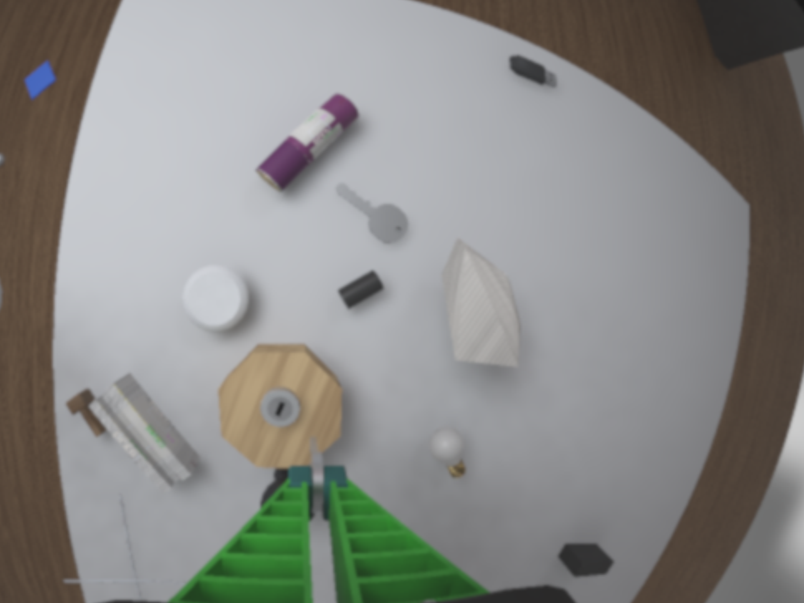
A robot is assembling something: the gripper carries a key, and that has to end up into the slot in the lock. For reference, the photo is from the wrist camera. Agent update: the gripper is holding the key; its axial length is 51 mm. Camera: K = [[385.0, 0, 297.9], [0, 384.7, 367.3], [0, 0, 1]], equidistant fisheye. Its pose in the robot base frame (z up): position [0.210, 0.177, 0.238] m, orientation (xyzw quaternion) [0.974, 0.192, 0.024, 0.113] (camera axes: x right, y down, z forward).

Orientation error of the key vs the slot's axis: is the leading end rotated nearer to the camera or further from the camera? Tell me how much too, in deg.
0°

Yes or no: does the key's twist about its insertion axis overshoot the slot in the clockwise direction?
No

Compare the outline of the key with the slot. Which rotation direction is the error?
Counterclockwise

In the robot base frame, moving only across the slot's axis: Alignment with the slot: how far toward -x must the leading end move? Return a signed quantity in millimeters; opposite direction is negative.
+18.6

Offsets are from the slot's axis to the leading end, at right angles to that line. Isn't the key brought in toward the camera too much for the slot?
No

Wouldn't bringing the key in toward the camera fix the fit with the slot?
Yes

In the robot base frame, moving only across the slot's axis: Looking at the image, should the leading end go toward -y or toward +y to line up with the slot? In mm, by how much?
+y, 0.3 mm

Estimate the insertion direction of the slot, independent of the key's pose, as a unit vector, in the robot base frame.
[0.00, 0.00, -1.00]

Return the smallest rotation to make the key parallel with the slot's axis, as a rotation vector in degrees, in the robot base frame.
[0, 0, 0]

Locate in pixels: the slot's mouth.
[280, 409]

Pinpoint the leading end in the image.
[312, 441]

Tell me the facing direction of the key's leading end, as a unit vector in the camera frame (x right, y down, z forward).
[0.00, -0.23, 0.97]

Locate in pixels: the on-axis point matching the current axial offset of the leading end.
[277, 428]

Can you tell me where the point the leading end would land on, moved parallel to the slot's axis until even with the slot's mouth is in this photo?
[310, 421]
